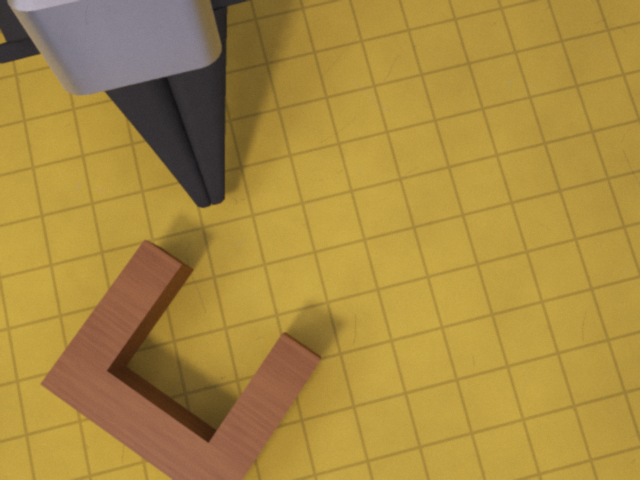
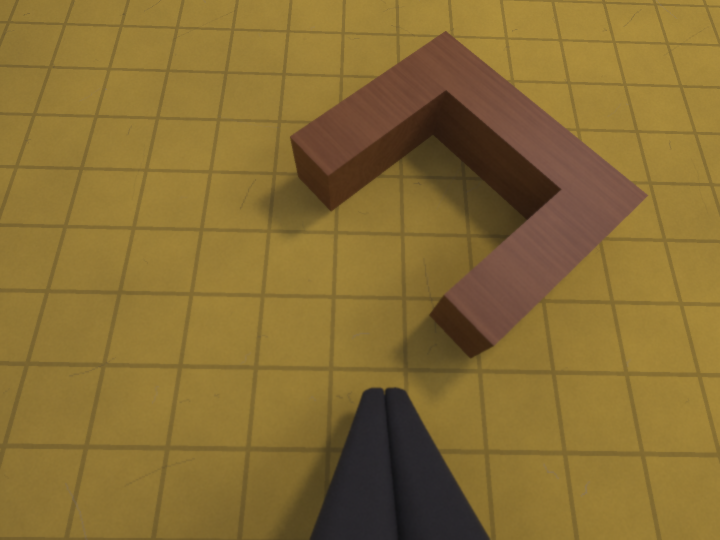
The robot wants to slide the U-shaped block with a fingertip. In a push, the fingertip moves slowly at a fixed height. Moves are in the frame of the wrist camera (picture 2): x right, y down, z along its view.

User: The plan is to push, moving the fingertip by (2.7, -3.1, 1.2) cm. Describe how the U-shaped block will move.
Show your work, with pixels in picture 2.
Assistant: The push goes from (384, 393) to (469, 282).
In picture 2, it goes mostly up.
The center of mass is at (471, 174). Projected to the push's height, it's at (468, 178).
The push's line passes right of the center of mass.
Pushing up, right of the center of mass, turns it counterclockwise.
Answer: It slides, and turns counterclockwise by about 10° (seen from above).

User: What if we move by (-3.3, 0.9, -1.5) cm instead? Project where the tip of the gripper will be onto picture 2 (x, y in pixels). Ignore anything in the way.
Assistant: (253, 446)

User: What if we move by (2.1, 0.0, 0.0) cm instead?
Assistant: (458, 393)

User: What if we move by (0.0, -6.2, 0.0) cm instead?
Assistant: (383, 171)

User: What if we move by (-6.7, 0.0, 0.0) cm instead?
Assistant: (142, 393)
